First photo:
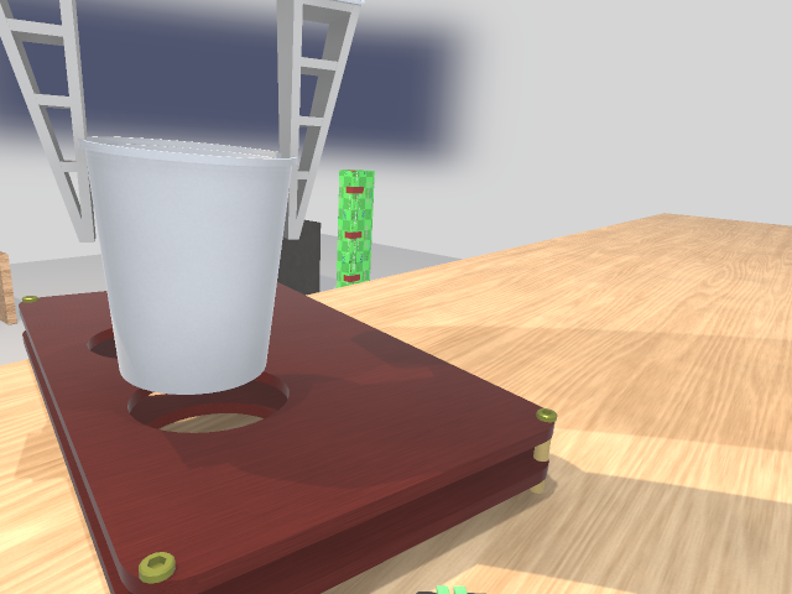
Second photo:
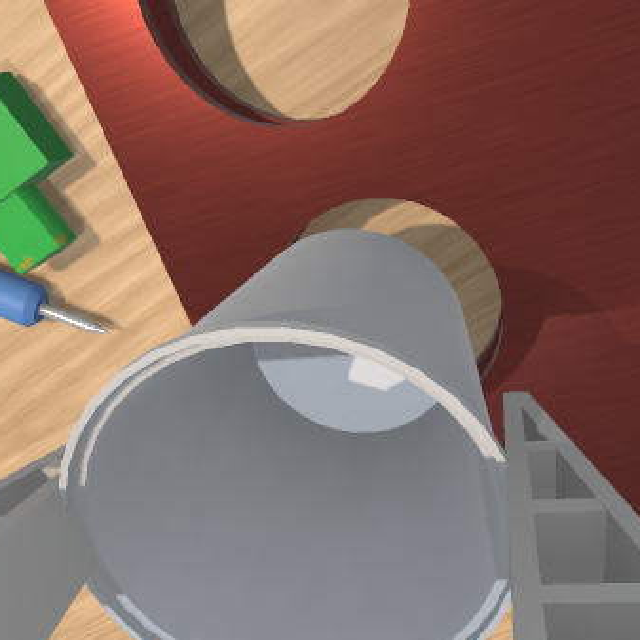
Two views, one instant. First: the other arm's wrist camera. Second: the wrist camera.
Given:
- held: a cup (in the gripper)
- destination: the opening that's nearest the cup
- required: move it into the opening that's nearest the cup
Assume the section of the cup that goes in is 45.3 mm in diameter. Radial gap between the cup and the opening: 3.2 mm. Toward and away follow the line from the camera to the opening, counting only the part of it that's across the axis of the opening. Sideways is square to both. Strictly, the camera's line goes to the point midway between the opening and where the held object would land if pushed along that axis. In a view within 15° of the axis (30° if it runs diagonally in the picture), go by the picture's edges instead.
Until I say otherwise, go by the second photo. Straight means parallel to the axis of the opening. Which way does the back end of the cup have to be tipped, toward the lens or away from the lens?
Toward the lens
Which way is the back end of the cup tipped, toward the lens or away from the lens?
Away from the lens
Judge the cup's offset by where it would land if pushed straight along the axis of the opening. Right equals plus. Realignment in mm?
4.1 mm
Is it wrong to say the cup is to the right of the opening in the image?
Yes
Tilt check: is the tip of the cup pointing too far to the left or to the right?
left
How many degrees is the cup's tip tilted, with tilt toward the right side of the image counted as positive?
-2.7°
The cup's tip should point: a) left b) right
b
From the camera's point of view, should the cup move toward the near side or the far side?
Toward the near side.
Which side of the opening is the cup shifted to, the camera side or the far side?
The far side, 2.0 mm.
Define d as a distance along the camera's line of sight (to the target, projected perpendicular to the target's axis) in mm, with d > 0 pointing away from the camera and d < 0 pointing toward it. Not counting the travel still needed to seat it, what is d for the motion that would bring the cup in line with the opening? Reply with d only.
-2.0
